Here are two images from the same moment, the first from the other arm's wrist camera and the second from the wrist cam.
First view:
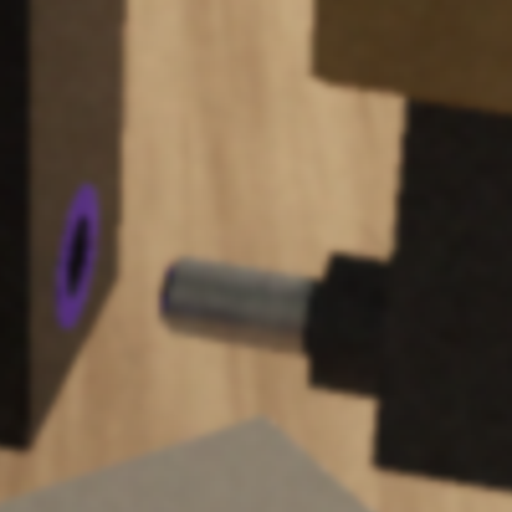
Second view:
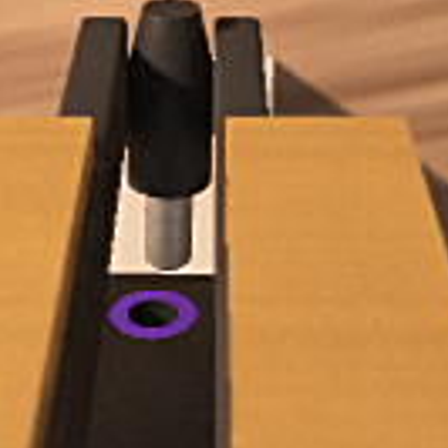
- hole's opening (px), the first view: (77, 256)
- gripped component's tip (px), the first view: (165, 292)
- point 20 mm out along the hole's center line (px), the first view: (360, 301)
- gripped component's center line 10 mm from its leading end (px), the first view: (307, 317)
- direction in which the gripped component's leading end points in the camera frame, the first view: [-0.93, -0.17, 0.32]
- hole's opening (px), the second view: (153, 313)
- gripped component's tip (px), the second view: (168, 262)
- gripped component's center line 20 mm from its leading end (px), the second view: (170, 106)
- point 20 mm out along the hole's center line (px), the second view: (150, 163)
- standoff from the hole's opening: 7 mm
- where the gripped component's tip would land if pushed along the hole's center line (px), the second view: (168, 311)
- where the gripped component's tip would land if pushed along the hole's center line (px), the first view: (70, 277)
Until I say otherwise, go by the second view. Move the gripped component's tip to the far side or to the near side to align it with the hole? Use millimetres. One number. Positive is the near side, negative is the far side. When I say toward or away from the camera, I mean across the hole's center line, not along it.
0
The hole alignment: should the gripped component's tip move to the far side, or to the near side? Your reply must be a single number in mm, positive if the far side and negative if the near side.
0
